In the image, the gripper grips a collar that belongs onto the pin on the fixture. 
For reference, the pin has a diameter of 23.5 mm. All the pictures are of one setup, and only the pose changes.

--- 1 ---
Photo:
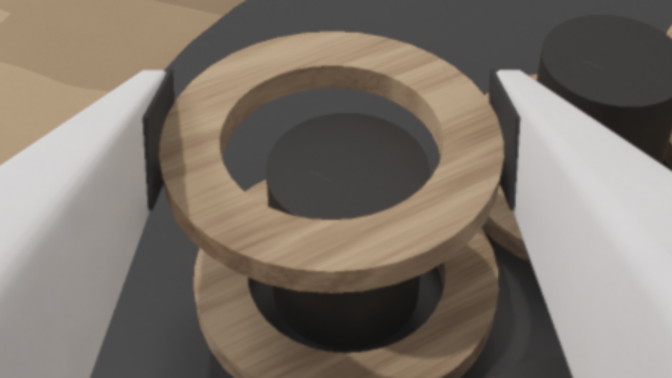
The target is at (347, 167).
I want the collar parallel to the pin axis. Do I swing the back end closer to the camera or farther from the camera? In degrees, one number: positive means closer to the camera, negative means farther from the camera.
0
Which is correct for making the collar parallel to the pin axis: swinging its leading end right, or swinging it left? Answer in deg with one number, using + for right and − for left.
0

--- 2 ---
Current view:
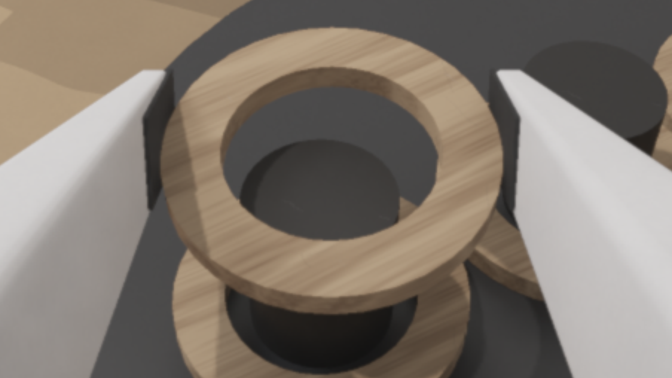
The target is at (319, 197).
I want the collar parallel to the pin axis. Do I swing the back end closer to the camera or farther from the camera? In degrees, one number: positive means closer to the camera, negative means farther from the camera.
-5
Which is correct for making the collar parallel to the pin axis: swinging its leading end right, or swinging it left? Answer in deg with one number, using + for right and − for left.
0

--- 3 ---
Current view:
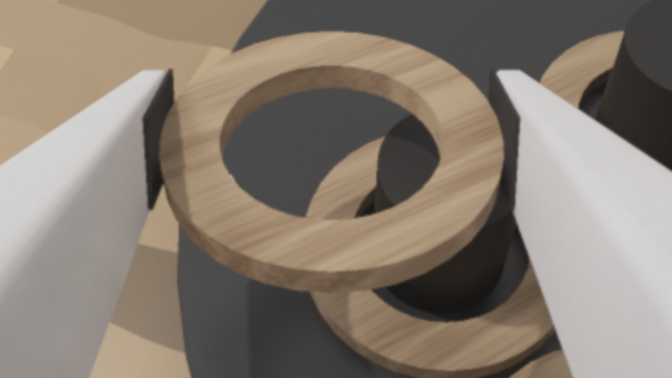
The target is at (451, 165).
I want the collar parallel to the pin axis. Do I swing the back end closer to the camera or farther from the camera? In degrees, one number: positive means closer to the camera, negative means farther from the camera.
10
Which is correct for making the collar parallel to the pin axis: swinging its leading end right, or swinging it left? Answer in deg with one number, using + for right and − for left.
-1

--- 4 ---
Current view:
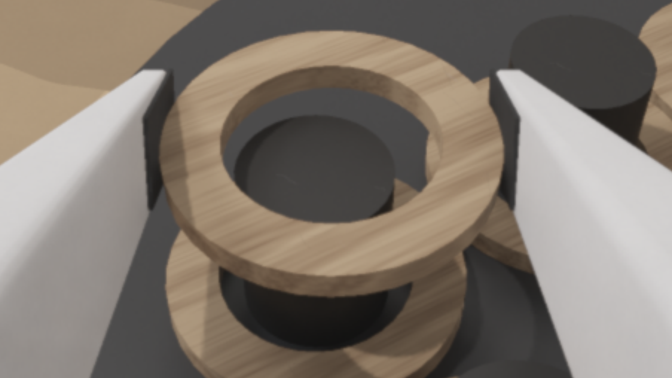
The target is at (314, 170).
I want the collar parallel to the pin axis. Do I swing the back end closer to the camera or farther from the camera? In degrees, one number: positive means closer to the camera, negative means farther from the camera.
0
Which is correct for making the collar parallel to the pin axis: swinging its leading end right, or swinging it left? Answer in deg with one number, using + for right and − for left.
0

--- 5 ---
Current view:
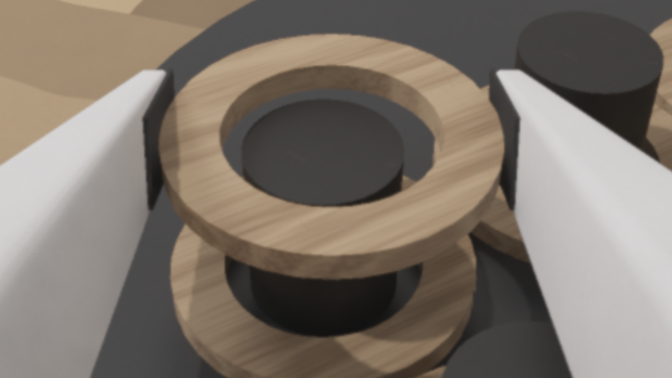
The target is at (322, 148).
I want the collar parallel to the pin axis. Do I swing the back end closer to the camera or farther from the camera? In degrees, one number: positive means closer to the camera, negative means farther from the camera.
0
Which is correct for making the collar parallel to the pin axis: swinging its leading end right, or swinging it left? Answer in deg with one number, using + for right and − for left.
0

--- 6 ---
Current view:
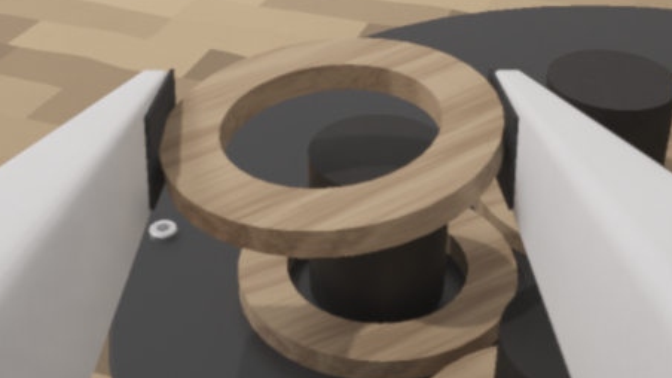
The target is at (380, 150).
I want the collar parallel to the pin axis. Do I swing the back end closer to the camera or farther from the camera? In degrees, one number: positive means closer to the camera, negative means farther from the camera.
-3
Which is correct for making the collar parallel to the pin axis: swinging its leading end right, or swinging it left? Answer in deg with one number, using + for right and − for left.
-5

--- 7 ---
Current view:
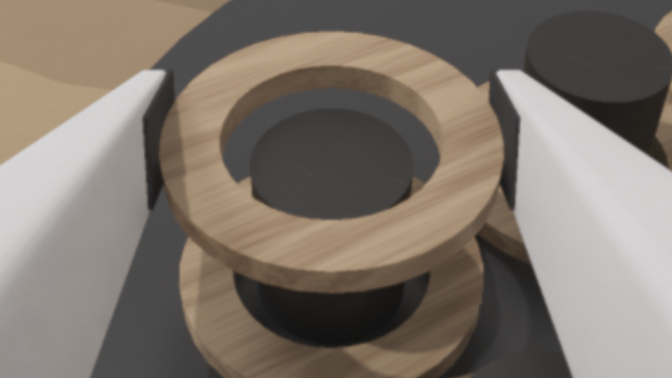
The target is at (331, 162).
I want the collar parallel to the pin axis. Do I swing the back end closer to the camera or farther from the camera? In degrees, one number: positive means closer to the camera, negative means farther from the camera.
0
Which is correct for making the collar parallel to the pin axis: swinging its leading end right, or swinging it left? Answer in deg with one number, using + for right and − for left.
0

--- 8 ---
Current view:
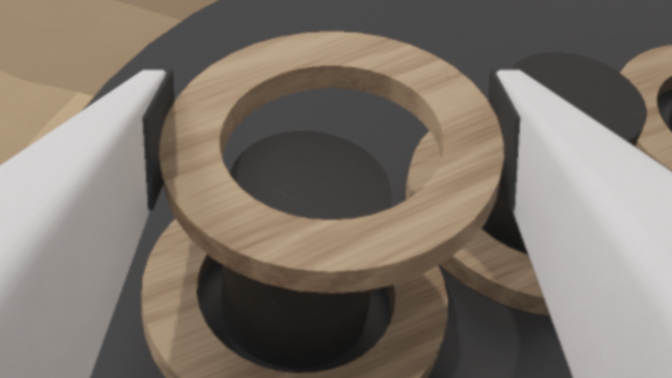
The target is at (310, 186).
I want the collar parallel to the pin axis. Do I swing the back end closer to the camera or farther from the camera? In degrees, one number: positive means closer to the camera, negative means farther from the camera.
-1
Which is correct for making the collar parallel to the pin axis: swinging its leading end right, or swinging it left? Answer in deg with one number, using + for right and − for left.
-6
